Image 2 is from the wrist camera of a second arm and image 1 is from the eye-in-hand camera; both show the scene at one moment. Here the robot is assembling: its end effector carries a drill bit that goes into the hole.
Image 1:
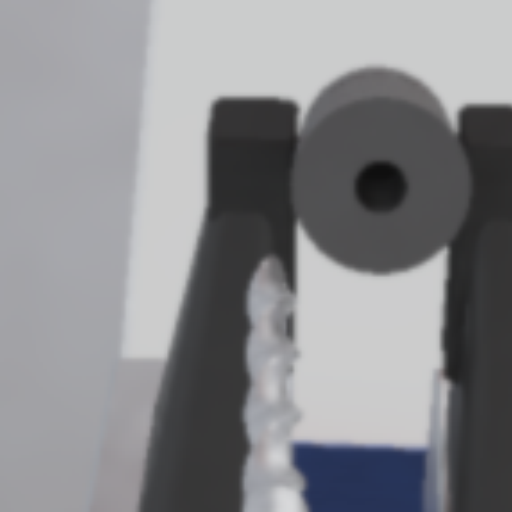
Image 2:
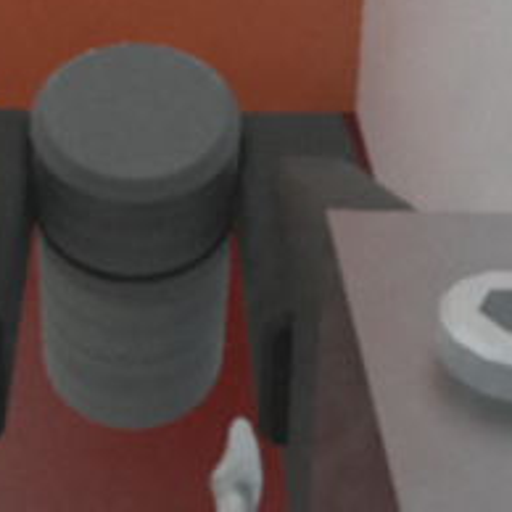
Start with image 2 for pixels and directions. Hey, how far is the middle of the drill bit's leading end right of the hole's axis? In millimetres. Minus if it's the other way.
+7.5

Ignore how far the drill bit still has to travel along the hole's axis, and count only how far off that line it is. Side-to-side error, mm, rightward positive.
7.5 mm

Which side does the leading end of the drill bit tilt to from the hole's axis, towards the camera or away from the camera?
away

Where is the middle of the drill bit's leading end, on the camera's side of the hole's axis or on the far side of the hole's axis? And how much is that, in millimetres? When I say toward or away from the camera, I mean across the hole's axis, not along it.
camera's side, 6.0 mm
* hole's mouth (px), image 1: [380, 187]
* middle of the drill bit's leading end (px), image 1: [273, 278]
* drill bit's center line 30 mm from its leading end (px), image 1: [275, 489]
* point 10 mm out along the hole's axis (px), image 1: [383, 211]
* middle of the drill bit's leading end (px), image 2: [240, 439]
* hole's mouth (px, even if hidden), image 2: [132, 346]
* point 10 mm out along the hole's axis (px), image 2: [131, 424]
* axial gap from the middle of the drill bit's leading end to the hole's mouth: 0.4 mm
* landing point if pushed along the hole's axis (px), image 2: [241, 435]
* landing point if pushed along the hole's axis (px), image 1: [273, 277]
